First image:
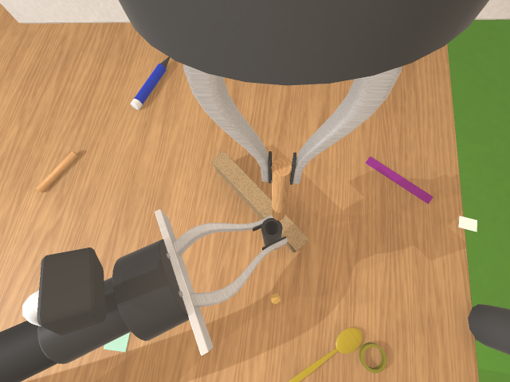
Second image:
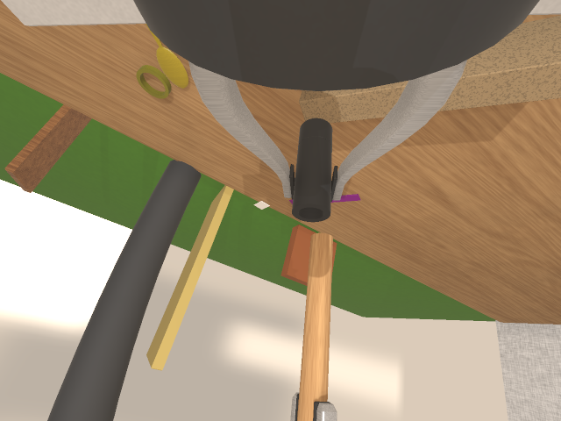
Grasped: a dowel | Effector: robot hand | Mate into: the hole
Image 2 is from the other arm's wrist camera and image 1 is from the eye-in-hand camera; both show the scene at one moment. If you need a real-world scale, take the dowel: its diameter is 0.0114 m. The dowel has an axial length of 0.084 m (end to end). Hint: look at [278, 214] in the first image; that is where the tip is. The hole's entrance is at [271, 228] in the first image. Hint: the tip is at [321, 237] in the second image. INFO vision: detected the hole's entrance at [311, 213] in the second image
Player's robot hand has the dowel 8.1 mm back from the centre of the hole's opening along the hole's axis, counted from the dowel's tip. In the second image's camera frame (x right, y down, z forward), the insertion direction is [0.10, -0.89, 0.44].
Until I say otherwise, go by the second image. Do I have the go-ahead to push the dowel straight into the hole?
Not yet. Move the dowel 0.60 cm to the left and 1.05 cm toward the viewer. Then guide it straight in.
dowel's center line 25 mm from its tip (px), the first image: [279, 204]
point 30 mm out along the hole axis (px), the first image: [271, 217]
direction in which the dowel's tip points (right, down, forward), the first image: [0.06, 0.38, 0.92]
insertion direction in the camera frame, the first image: [0.07, 0.39, 0.92]
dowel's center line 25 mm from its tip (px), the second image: [319, 286]
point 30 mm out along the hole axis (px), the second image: [307, 273]
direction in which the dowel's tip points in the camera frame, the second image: [0.12, -0.89, 0.44]
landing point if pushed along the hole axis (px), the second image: [322, 223]
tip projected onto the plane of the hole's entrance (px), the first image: [278, 217]

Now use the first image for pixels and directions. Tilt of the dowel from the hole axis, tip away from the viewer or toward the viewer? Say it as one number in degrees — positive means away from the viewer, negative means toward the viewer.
+1

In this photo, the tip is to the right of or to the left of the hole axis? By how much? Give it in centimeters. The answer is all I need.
right, 0.62 cm

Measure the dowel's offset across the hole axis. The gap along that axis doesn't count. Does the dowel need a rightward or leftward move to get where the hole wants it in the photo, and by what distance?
Leftward, 6.2 mm
